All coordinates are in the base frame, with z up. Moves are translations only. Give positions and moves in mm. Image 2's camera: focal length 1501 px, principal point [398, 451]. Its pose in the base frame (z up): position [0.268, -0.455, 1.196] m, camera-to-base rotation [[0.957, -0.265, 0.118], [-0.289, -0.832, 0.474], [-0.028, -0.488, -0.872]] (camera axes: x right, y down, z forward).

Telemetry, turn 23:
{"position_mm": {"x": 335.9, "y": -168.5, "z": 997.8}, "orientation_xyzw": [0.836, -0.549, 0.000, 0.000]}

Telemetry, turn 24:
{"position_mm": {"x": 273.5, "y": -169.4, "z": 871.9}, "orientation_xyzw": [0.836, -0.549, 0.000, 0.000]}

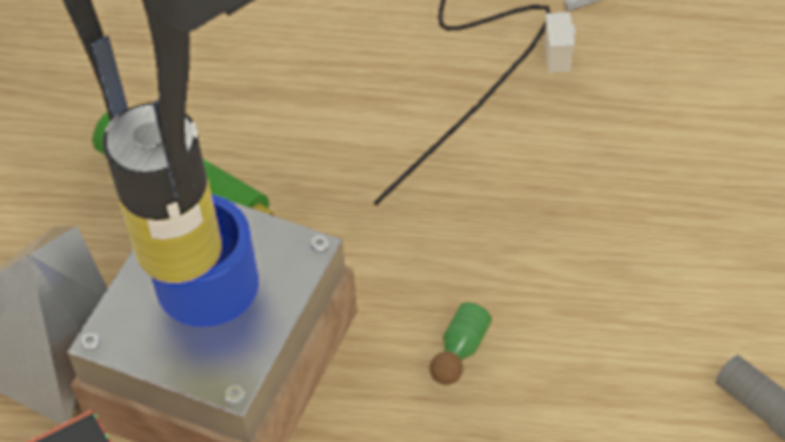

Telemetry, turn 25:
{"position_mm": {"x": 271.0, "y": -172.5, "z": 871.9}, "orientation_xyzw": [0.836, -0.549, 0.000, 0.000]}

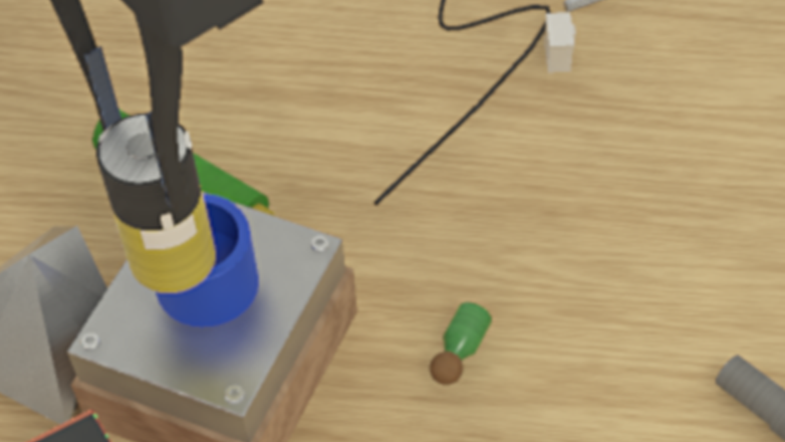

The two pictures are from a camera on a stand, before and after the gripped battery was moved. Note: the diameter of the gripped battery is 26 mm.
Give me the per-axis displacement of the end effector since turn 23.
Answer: {"x": -64.9, "y": -4.0, "z": -125.9}

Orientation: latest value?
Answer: [0.836, -0.549, 0.000, 0.000]

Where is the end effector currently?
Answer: {"x": 271.0, "y": -172.5, "z": 871.9}

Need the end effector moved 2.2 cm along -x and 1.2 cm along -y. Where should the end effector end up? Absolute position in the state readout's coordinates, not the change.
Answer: {"x": 249.0, "y": -184.5, "z": 871.9}
